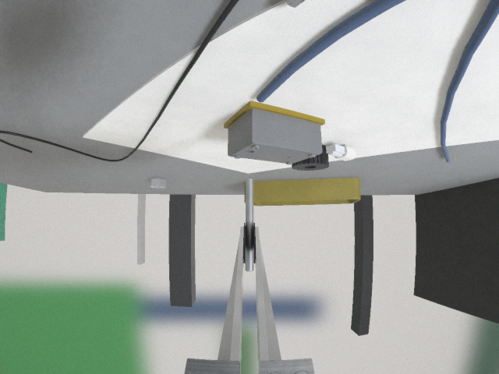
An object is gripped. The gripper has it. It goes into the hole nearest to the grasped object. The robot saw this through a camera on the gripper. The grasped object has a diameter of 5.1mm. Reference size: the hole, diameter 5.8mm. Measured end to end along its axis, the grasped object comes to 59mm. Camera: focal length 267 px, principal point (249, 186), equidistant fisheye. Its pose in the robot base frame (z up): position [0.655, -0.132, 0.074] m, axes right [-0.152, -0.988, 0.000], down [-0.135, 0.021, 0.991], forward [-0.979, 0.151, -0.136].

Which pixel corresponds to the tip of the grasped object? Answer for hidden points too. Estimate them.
(249, 178)

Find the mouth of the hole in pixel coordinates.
(249, 151)

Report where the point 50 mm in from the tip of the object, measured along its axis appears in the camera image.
(249, 256)

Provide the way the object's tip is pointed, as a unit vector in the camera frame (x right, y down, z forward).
[0.00, -0.98, 0.22]

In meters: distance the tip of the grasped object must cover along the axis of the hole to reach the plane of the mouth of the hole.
0.0187 m

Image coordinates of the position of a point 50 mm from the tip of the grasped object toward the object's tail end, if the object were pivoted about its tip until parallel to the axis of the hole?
(249, 255)

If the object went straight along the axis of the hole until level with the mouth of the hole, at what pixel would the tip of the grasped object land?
(249, 150)

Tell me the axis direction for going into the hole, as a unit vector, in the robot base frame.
[0.00, 0.00, -1.00]

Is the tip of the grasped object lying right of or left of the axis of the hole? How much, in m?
Left, 0.0001 m

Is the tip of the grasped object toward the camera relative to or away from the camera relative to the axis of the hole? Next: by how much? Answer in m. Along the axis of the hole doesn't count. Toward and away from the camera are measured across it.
Hard to tell from this view: probably between 0.0100 m toward and 0.0010 m away. A closer look or another angle would help.

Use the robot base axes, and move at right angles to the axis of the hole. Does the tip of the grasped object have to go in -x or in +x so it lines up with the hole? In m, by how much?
Hard to tell from this view: somewhere between 0.0080 m -x and 0.0020 m +x. A closer look or another angle would help.

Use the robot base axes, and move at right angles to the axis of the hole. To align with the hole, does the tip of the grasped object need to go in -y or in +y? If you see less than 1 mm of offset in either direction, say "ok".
ok

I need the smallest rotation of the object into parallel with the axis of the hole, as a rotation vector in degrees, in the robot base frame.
[-1, -5, 0]

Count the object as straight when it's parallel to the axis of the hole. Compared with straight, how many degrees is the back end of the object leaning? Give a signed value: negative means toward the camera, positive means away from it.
-4.9°

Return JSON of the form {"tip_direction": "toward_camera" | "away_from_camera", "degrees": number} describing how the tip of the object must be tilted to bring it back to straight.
{"tip_direction": "toward_camera", "degrees": 4.9}

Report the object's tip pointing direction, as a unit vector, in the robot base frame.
[-0.08, 0.01, -1.00]

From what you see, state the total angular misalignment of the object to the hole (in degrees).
4.9 deg

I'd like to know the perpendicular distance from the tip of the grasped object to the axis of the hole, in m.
0.0037 m
